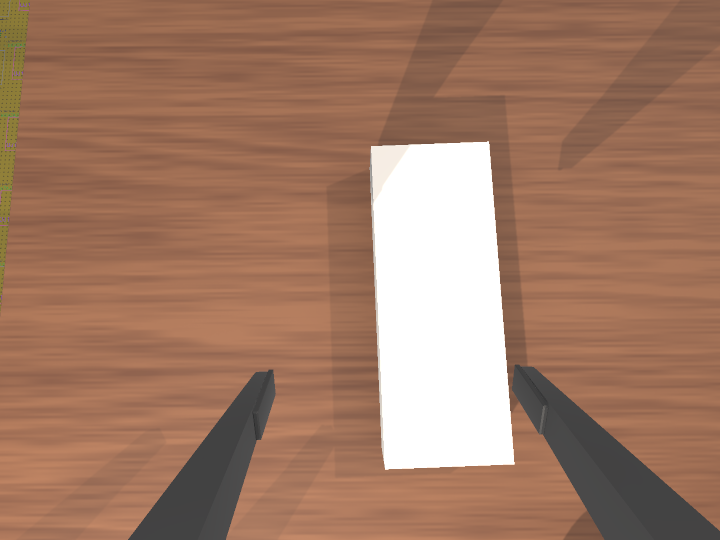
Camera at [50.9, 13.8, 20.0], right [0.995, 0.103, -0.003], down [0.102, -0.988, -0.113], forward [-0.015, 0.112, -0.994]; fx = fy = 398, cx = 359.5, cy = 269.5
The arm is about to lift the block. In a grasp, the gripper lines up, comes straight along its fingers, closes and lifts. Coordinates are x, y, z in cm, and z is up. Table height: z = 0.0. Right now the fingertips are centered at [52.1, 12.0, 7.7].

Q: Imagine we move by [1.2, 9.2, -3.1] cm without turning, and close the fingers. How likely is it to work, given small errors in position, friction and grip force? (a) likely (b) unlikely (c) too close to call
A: b

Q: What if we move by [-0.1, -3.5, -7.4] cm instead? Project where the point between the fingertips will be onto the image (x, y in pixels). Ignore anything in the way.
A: [372, 427]

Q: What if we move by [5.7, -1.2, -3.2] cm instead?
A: [533, 414]

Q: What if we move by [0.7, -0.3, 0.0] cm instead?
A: [417, 392]

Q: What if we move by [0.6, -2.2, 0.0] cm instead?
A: [408, 458]
